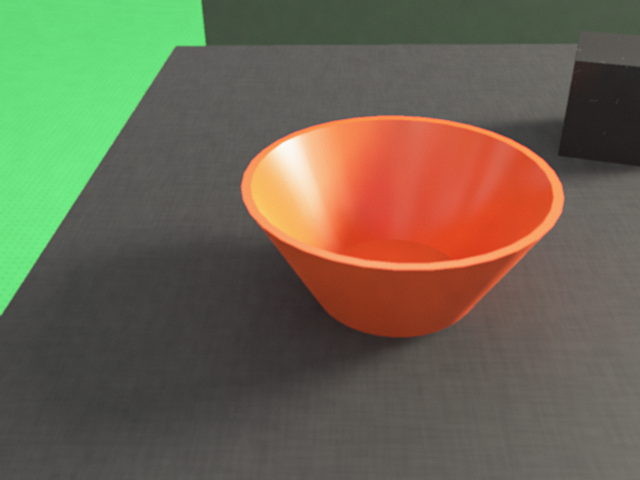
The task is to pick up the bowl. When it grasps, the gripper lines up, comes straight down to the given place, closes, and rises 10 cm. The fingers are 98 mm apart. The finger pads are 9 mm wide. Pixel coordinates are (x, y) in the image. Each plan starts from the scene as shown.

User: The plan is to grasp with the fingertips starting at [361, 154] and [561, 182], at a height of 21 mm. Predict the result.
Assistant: The fingers miss it, and close on air.

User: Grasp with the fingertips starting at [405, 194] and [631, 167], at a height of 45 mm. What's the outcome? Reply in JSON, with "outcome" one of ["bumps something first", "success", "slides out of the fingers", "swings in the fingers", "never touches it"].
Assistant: {"outcome": "swings in the fingers"}
